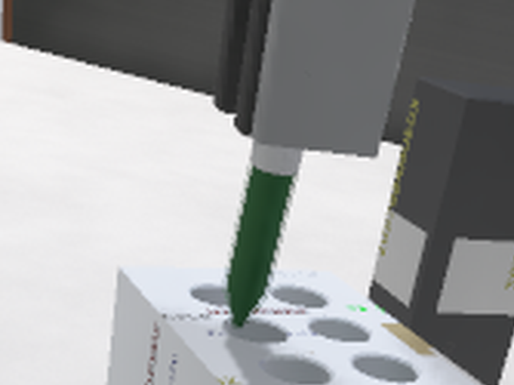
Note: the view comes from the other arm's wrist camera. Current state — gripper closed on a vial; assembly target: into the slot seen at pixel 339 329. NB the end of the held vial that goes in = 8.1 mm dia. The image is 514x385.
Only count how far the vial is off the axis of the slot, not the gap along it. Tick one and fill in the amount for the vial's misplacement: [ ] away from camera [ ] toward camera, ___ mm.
Toward camera, 10 mm

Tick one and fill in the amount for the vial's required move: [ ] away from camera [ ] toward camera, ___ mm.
Away from camera, 10 mm

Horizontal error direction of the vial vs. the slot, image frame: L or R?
L

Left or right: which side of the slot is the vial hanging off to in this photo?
left

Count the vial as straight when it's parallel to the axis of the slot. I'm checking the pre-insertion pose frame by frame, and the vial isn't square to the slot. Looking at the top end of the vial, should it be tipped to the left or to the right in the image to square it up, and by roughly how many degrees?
To the left, about 3.7°

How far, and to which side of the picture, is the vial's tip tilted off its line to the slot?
3.7° to the left

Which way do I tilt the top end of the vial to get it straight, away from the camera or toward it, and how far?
Away from the camera, 7.1 degrees

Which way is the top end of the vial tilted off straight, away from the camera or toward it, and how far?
Toward the camera, 7.1 degrees

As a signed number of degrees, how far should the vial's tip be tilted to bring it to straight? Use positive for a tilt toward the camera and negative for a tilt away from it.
+7.1°
